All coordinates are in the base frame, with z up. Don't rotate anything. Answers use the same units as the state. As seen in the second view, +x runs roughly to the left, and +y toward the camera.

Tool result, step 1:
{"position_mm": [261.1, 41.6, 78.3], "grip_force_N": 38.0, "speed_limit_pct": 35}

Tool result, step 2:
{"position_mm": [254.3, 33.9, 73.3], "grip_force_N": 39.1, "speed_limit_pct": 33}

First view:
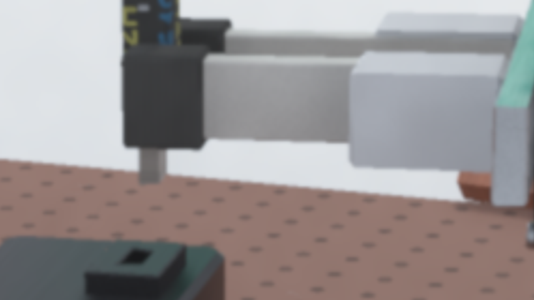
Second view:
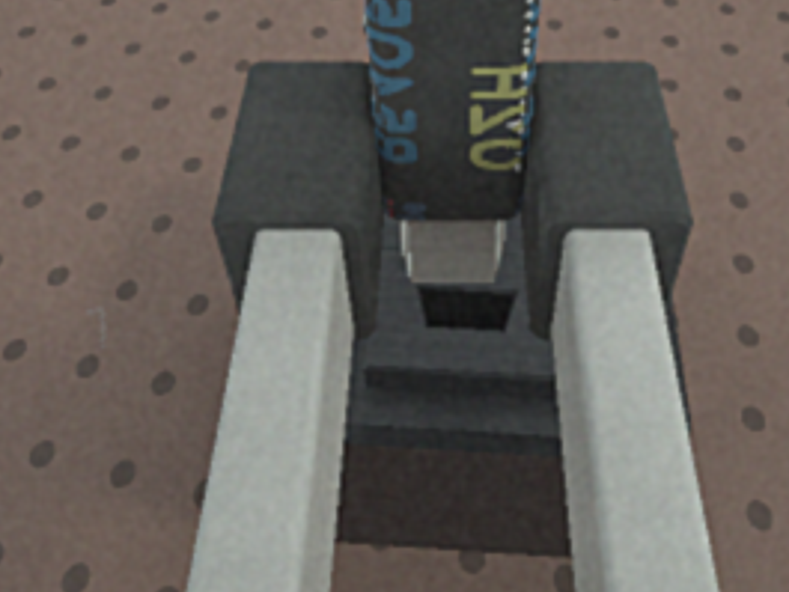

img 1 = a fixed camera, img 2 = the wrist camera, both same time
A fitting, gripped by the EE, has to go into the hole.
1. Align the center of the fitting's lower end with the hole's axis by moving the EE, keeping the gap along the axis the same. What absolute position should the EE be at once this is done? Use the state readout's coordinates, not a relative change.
[252.8, 29.7, 73.3]

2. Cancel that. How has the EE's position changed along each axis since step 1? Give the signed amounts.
[-6.8, -7.7, -5.0]

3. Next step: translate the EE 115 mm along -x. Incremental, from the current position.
[-115.0, 0.0, 0.0]
